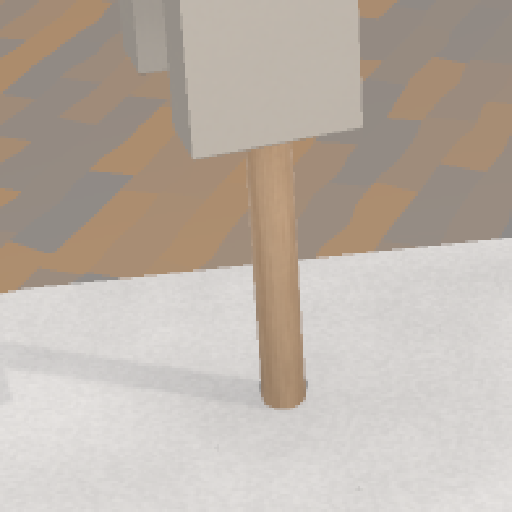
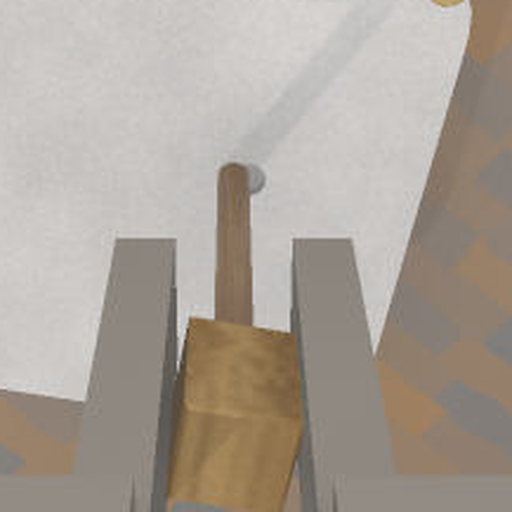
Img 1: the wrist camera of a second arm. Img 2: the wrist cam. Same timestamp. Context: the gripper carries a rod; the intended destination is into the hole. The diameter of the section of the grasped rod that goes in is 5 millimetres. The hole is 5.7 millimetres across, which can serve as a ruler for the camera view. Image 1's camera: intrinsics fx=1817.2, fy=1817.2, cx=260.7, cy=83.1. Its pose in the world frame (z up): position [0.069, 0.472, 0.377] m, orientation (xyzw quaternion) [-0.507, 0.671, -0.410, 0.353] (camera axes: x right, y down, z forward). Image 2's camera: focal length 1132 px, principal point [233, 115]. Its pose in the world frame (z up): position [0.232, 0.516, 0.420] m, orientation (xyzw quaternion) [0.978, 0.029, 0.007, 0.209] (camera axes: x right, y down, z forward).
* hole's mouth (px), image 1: [283, 385]
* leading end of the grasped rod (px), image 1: [283, 396]
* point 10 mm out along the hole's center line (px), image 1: [278, 310]
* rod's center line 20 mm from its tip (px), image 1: [274, 241]
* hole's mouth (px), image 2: [247, 179]
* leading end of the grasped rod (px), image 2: [233, 176]
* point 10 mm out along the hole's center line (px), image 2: [248, 210]
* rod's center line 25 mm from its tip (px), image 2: [233, 259]
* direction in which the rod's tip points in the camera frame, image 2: [0.00, -0.41, 0.91]
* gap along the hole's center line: 0.2 mm
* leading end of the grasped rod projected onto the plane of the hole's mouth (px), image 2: [233, 176]
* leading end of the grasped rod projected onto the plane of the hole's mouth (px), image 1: [283, 397]
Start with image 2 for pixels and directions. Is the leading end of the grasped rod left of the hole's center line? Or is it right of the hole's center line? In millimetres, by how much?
2.2 mm left
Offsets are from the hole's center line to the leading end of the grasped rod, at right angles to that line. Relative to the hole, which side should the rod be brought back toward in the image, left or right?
Right
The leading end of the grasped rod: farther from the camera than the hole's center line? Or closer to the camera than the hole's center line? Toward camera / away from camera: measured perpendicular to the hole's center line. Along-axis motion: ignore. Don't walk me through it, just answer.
closer
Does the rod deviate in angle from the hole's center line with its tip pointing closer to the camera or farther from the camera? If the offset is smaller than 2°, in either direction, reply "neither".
neither
